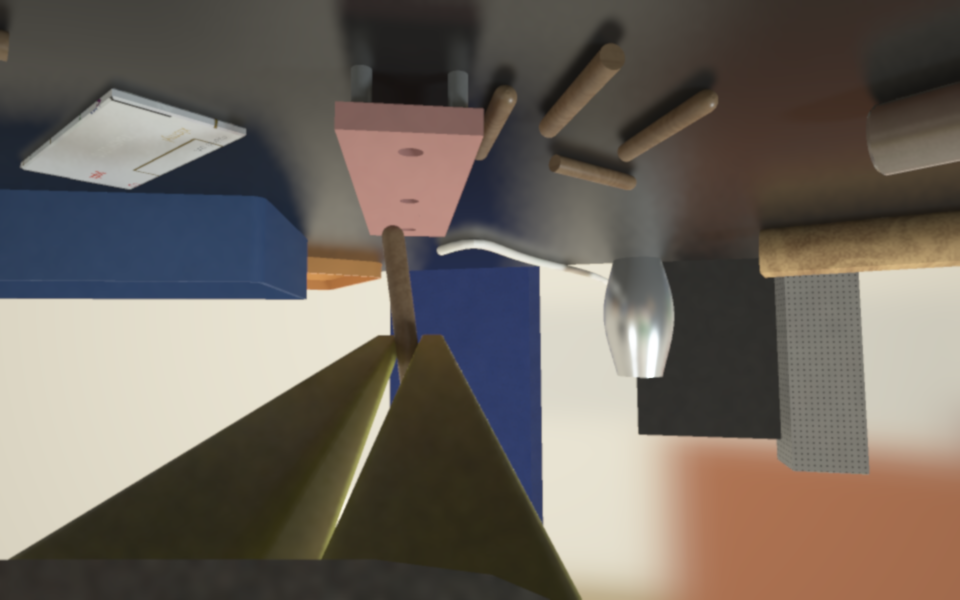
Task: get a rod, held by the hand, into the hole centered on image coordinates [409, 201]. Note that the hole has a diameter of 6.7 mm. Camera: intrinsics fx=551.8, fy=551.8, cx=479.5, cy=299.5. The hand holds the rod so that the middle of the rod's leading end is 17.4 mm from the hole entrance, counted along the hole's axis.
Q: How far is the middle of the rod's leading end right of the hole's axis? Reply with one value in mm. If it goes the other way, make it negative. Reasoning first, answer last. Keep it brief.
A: Leading end at (391, 225), hole at (409, 201)
Gap along the axis ≈ 17.4 mm
Pushed straight in, it lands at (391, 162)
Its miss has a component of 17.3 px left
Scale that way ≈ 3.26 px/mm
Offset = 17.3 / 3.26 = 5.3 mm
Answer: -5.3

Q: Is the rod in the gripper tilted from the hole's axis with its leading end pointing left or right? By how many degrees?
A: Left, 7°

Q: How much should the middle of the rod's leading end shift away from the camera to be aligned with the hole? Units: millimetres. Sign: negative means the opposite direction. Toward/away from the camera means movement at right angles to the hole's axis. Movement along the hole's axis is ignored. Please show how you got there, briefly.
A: Leading end at (391, 225), hole at (409, 201)
Gap along the axis ≈ 17.4 mm
Pushed straight in, it lands at (391, 162)
Its miss has a component of 37.8 px toward the camera
Scale that way ≈ 0.89 px/mm
Offset = 37.8 / 0.89 = 42.5 mm
Answer: 42.5

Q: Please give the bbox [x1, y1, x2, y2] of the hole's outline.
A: [399, 198, 418, 203]

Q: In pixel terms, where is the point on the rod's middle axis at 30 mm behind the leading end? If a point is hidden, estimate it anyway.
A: (405, 335)

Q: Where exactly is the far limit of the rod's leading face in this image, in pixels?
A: (391, 226)

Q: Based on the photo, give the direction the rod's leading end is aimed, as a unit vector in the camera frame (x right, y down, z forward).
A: [-0.14, -0.99, 0.05]

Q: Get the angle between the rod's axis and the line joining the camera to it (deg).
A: 78°

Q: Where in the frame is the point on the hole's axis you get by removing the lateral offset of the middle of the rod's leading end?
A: (409, 250)
